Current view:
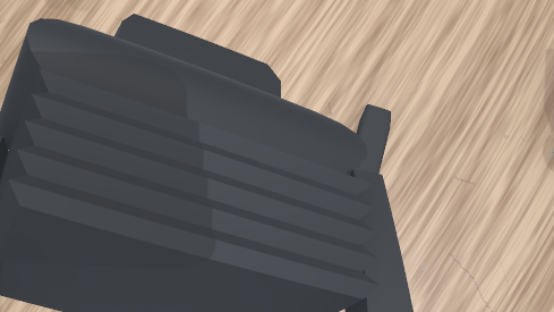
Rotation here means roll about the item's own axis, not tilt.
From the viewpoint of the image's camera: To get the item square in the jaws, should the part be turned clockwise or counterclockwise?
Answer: counterclockwise
